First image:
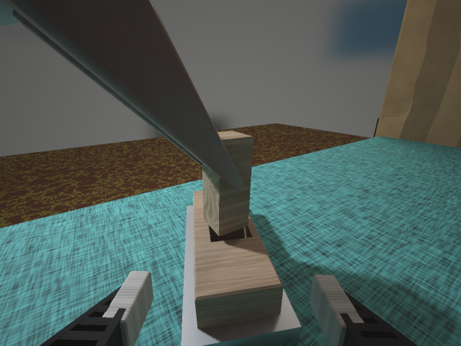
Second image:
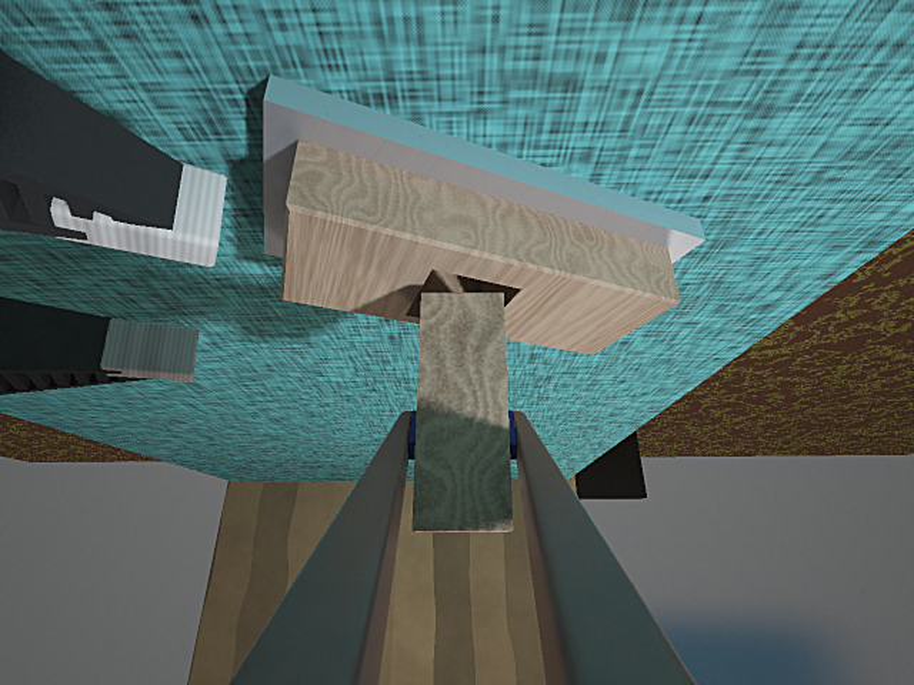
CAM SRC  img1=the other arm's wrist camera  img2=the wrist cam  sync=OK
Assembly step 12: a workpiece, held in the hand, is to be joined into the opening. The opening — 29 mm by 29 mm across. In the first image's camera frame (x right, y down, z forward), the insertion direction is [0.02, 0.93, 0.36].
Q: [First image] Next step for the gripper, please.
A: Turn the workpiece 22° clockwise, as seen from its tail end. Shift the workpiece 2 mm to the right. Then guide it straight in.

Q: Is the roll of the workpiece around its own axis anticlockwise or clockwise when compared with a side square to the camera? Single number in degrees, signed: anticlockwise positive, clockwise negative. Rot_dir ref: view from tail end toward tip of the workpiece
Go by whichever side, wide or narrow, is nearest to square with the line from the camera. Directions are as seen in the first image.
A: 31

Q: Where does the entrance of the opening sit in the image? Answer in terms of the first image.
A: (228, 226)

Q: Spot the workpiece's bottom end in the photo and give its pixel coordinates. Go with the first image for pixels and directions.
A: (225, 222)

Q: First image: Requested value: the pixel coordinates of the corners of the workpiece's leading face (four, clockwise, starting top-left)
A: (203, 219), (230, 211), (248, 226), (219, 236)

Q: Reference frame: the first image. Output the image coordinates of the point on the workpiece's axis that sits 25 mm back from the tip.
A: (225, 191)

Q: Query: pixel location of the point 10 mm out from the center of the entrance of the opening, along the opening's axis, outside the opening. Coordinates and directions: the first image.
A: (228, 215)

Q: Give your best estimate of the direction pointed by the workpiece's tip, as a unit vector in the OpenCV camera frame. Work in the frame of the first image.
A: [-0.02, 0.94, 0.35]

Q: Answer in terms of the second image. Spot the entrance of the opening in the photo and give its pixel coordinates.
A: (460, 303)

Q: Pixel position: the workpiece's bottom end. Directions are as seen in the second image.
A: (462, 311)

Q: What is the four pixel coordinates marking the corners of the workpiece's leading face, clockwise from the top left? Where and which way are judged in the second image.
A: (421, 292), (503, 292), (497, 327), (427, 327)

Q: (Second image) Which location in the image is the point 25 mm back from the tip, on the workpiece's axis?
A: (462, 386)

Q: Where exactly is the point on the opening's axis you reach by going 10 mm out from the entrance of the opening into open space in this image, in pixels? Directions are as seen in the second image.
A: (460, 330)

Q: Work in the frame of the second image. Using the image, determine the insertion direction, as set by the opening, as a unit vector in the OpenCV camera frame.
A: [-0.01, -0.91, 0.41]

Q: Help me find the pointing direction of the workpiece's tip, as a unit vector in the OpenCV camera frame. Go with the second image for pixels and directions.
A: [0.00, -0.93, 0.37]

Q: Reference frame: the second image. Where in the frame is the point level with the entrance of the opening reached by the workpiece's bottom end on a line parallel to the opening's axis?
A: (462, 299)

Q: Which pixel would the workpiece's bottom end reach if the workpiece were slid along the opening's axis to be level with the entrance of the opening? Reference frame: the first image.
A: (225, 227)
